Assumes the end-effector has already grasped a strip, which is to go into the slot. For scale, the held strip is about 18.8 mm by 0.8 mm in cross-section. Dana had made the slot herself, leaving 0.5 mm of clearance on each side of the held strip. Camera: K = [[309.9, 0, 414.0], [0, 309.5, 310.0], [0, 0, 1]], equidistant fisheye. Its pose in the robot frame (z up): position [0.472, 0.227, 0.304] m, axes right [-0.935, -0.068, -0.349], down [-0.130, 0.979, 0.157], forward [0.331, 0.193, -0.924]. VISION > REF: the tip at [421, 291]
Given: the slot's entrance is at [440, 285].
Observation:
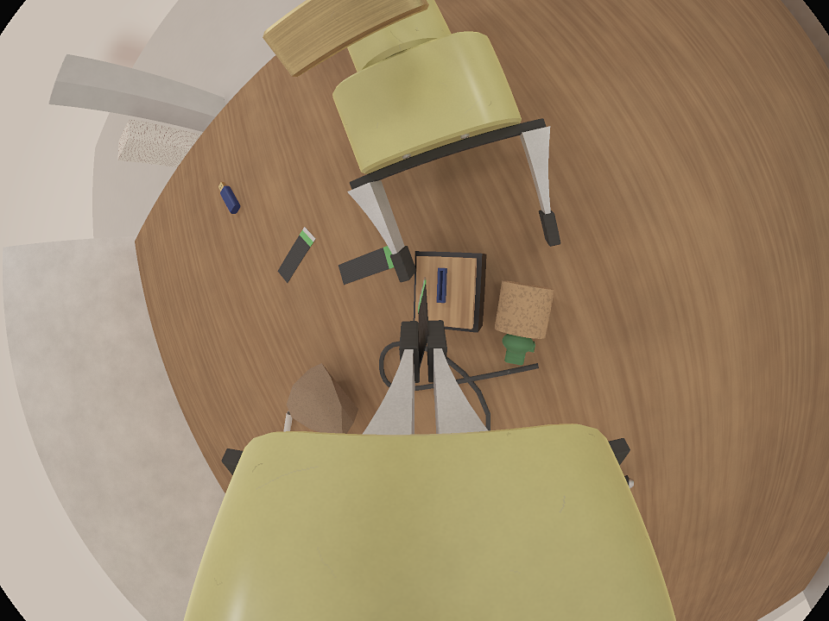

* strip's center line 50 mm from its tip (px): [423, 341]
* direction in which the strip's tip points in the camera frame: [0.01, -0.50, 0.87]
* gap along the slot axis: 29.0 mm
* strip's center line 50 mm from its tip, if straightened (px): [383, 303]
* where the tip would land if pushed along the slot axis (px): [435, 287]
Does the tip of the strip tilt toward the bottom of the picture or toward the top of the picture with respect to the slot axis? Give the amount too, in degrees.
up, 25°
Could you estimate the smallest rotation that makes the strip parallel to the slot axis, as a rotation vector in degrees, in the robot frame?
[19, 21, 0]
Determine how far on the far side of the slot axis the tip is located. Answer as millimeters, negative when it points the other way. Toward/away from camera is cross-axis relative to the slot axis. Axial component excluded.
3.6
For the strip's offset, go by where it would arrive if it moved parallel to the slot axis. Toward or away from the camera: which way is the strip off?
Away from the camera
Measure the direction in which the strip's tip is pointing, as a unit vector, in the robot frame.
[0.35, -0.32, -0.88]
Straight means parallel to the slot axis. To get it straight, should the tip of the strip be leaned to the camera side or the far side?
Lean it 13° to the camera side.
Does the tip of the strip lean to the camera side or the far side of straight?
It leans to the far side, by 13°.
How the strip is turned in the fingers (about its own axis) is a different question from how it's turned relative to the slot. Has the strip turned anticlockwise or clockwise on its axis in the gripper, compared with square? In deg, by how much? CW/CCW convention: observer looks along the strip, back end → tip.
clockwise, 13°
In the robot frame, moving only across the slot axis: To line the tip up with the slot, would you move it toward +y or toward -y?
-y
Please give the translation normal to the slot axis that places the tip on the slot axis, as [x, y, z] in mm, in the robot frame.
[-3.3, -1.4, 0.0]
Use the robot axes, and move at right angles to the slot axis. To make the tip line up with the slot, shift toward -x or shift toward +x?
-x
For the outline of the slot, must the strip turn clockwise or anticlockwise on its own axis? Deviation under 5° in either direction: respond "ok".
anticlockwise
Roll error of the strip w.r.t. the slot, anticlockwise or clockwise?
clockwise
